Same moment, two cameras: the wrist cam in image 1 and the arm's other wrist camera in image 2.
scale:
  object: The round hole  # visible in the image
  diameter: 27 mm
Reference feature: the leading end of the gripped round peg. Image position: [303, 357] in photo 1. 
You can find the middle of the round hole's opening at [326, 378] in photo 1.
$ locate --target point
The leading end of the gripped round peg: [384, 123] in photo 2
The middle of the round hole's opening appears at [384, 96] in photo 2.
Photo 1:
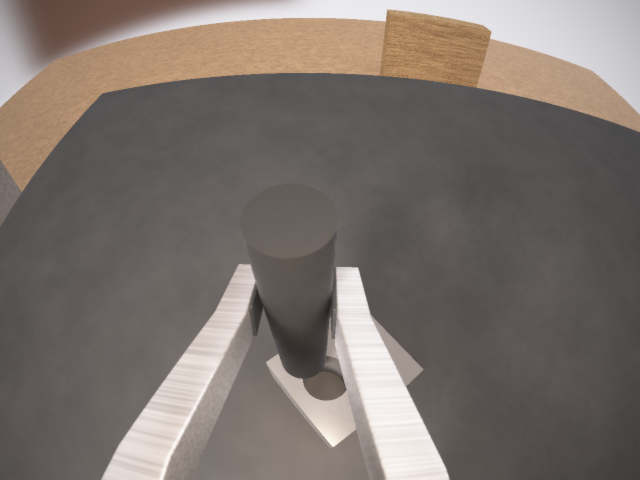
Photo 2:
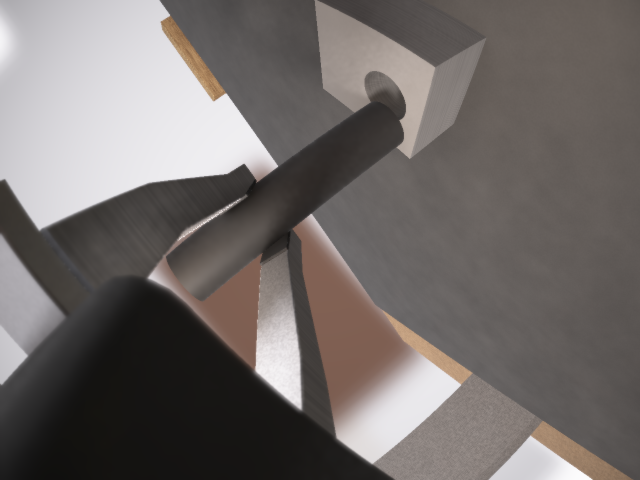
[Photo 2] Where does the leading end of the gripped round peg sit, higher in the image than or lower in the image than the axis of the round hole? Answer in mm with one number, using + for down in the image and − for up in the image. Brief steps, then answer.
Leading end at [384, 123], round hole at [384, 96]
Gap along the axis ≈ 0.2 mm
Pushed straight in, it lands at [385, 123]
Its miss has a component of 22.9 px down in the image
Scale that way ≈ 2.04 px/mm
Offset = 22.9 / 2.04 = 11.2 mm
Answer: 11.2
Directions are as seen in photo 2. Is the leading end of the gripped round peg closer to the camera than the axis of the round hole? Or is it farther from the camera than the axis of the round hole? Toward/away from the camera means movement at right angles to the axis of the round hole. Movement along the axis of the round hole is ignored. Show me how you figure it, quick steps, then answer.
Photo 2: leading end at [384, 123], round hole at [384, 96]
Photo 1: leading end at [303, 357], round hole at [326, 378]
Let g be the gap along the axis, d the offset away from photo 2's camera, and s the offset downward in photo 2
s ≈ 11.3 mm
In photo 2 it looks 7.8 mm out along the axis: 0.83 g + 0.55 d - 0.02 s = 7.8
In photo 1 it looks 10.5 mm out along the axis: 0.24 g + 0.93 d - 0.26 s = 10.5
Solving: g = 0.1 mm, d = 14.4 mm
Answer: Farther
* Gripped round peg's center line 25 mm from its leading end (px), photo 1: [301, 343]
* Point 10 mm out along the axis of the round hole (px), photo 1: [326, 373]
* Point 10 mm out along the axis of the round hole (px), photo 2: [369, 106]
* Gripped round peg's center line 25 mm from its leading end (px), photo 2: [348, 149]
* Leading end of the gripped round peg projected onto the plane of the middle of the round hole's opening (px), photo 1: [303, 357]
